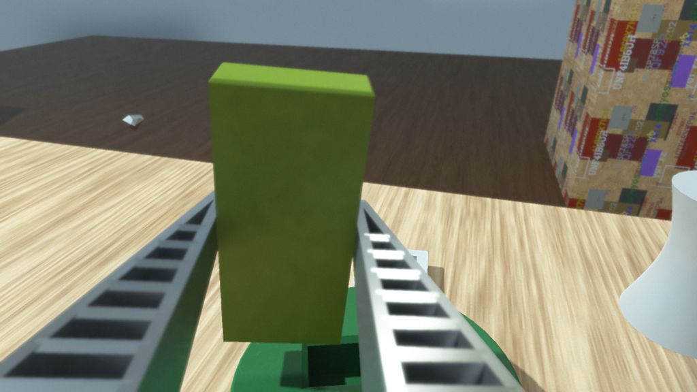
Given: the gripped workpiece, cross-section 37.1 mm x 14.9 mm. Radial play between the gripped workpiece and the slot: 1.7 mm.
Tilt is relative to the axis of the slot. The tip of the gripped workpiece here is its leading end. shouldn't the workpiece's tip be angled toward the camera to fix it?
yes

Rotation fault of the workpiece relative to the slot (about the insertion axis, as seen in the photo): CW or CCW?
CW

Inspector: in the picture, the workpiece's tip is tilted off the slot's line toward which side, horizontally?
Left

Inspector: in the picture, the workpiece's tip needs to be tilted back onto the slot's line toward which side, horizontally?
Right

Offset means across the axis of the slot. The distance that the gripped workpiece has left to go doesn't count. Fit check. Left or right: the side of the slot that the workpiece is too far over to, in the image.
Left

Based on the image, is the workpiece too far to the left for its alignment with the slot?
Yes
